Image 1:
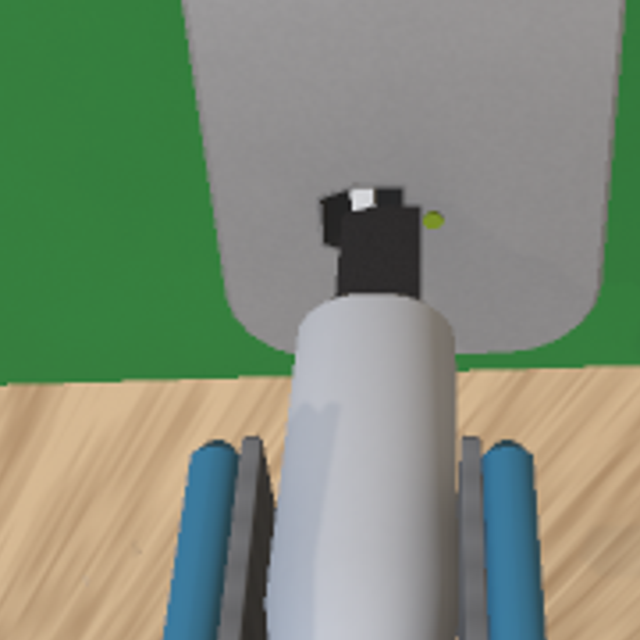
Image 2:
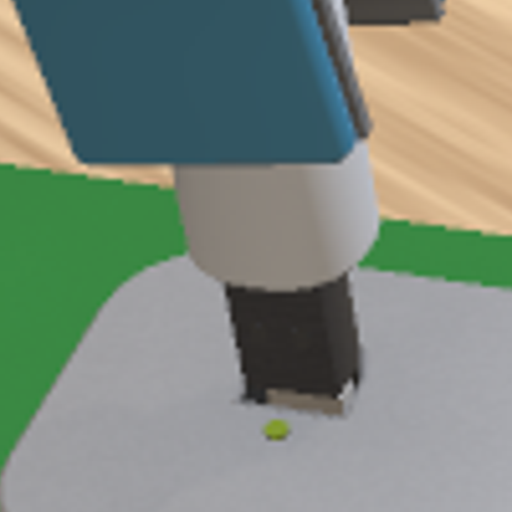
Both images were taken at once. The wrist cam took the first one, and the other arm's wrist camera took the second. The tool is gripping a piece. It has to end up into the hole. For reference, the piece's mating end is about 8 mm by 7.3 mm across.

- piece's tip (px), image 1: [383, 233]
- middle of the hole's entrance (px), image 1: [363, 220]
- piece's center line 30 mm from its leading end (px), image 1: [365, 563]
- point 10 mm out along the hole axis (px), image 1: [360, 304]
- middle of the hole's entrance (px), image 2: [307, 376]
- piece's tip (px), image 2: [309, 365]
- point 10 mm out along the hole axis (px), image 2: [290, 277]
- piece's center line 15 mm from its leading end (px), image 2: [279, 207]
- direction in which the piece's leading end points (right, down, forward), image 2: [0.09, 0.71, 0.70]
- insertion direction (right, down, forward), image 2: [0.07, 0.68, 0.73]
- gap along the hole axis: 3 mm
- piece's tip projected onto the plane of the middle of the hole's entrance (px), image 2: [314, 395]
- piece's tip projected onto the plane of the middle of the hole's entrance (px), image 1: [383, 209]

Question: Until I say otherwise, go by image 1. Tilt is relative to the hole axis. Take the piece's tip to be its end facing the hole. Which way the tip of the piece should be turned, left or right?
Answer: It should be turned to the left.

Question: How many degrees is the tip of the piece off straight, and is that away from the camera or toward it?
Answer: 2.1°, toward the camera

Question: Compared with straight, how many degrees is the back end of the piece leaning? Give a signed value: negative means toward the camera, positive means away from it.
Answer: +2.1°

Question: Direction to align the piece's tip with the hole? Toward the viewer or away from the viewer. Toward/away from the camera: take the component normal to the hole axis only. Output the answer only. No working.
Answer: away

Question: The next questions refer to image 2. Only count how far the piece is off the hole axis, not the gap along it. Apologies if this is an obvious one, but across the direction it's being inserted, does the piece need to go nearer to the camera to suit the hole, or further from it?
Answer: further

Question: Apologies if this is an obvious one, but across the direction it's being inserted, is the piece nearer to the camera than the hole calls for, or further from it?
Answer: nearer
